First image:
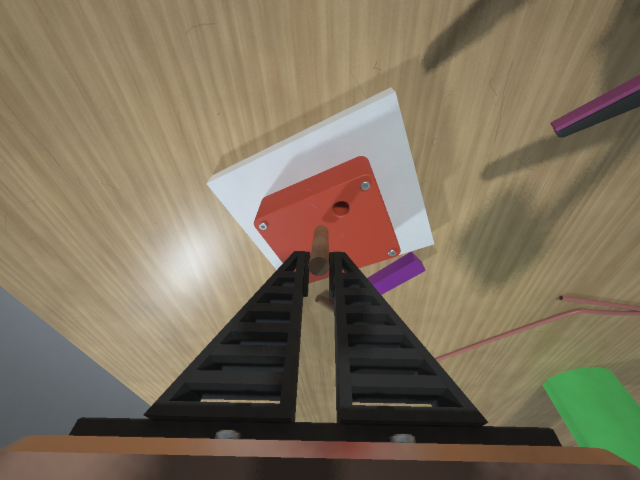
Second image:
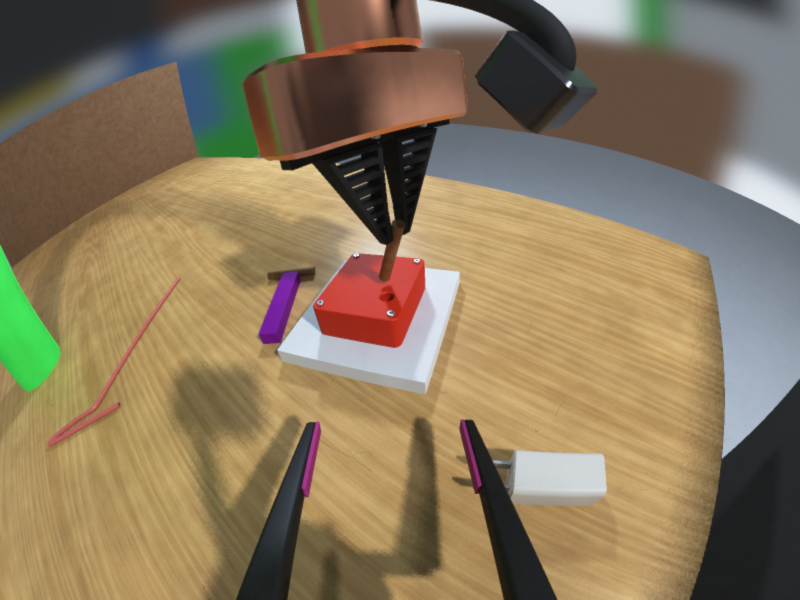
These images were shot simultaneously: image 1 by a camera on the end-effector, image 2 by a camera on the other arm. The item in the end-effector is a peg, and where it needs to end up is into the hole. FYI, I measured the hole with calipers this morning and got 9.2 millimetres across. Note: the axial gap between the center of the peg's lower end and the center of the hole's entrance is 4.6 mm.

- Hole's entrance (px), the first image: [341, 209]
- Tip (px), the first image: [321, 232]
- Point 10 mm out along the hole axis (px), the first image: [342, 220]
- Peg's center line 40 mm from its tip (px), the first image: [319, 258]
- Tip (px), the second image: [384, 277]
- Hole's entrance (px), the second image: [386, 296]
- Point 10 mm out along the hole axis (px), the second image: [385, 284]
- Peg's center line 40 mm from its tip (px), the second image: [395, 234]
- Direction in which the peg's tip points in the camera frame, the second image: [-0.20, 0.59, 0.79]
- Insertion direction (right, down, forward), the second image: [0.09, 0.78, 0.62]
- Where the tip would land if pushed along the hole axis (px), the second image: [385, 282]
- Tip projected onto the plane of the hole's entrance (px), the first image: [321, 227]
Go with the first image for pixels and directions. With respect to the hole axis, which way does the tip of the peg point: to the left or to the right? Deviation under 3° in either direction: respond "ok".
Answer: ok
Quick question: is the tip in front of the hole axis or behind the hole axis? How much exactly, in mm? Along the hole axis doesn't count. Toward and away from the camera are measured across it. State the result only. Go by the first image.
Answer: Behind, 11.4 mm
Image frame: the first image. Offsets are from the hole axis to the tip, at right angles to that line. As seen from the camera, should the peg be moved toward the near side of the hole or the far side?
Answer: near
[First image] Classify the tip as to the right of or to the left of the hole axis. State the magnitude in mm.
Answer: Left, 11.2 mm
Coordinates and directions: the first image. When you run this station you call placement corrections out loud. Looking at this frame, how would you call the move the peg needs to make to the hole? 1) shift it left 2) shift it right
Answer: 2
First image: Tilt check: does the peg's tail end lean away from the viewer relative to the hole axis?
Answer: No
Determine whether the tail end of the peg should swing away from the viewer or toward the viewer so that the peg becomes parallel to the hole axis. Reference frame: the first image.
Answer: Away
